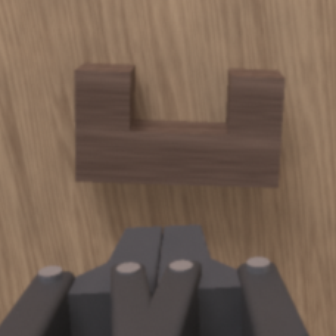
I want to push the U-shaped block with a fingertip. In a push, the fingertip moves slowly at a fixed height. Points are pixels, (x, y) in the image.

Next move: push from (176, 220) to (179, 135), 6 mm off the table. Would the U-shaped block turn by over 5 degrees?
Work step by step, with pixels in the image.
In the image, it goes mostly up.
The center of mass is at (179, 132).
The push's line passes through the center of mass.
Pushing up, through the center of mass, slides it with almost no turn.
Answer: No
